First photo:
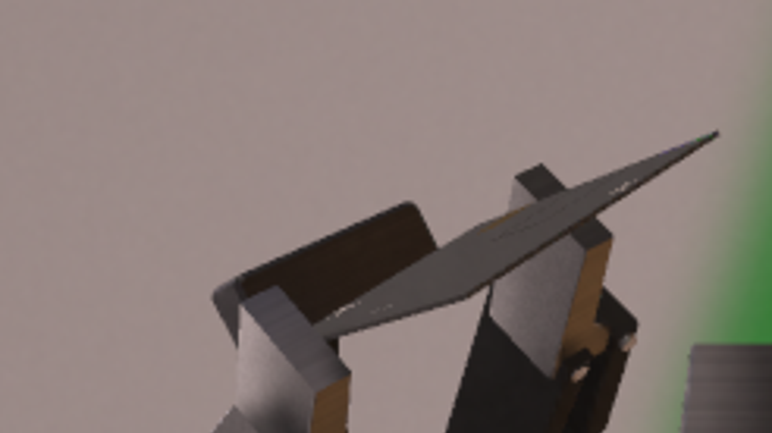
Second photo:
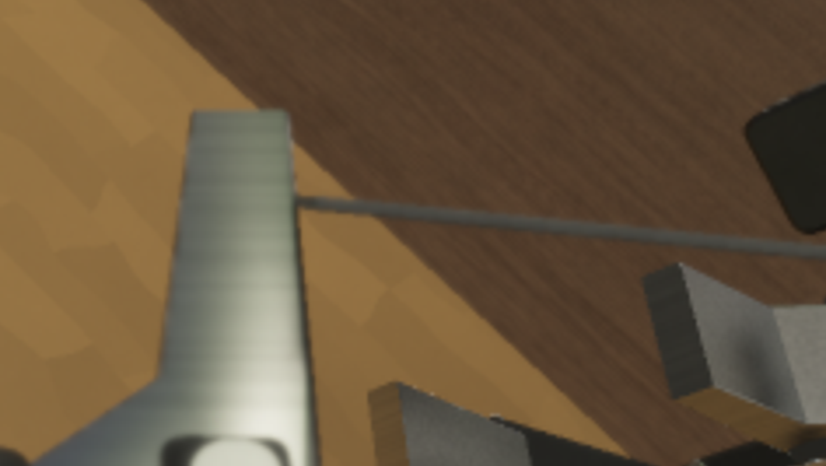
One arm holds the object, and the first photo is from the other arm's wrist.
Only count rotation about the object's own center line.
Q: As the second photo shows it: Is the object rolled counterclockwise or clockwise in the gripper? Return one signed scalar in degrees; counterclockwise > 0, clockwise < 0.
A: -5
